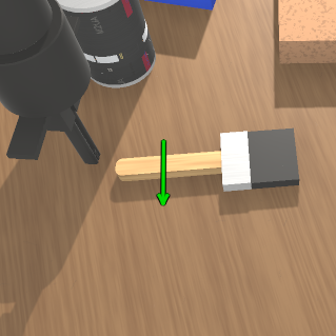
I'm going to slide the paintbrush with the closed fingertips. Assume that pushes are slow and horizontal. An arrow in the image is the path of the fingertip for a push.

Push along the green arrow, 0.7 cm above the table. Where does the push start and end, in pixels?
From (163, 141) to (163, 203)

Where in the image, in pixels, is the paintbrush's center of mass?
(228, 161)

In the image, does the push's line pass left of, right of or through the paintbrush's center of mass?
Left of it

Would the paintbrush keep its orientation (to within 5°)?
No.
